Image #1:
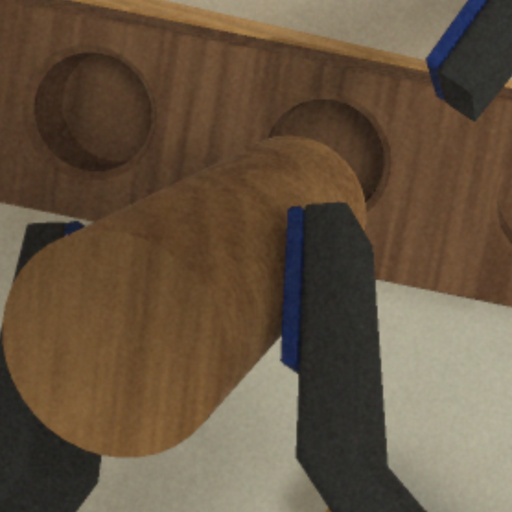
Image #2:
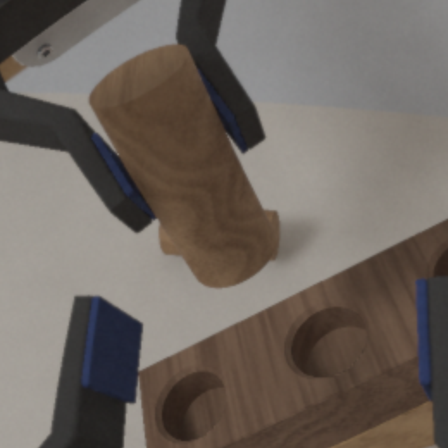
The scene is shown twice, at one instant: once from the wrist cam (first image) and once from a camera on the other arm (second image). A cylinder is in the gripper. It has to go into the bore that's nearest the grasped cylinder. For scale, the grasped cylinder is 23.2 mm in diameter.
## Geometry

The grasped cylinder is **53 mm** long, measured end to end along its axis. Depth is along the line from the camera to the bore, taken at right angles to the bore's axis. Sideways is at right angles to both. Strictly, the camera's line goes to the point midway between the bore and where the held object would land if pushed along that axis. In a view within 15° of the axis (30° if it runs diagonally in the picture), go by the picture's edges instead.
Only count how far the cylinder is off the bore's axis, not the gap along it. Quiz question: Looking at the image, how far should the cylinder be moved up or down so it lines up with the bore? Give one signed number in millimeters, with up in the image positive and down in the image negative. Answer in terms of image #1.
-1 mm
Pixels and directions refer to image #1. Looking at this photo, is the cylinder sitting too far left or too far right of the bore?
It's sitting too far right.
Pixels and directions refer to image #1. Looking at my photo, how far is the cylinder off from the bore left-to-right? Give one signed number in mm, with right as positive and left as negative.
+6 mm
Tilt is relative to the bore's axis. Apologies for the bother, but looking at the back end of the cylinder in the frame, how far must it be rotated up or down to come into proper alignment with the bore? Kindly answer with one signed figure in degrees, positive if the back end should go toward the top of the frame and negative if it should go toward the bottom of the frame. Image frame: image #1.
+1.7°
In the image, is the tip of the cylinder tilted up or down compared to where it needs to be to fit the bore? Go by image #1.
up
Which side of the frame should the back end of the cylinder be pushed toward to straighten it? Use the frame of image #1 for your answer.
Right
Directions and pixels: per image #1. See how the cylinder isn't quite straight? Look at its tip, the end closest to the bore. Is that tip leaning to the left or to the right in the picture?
Right
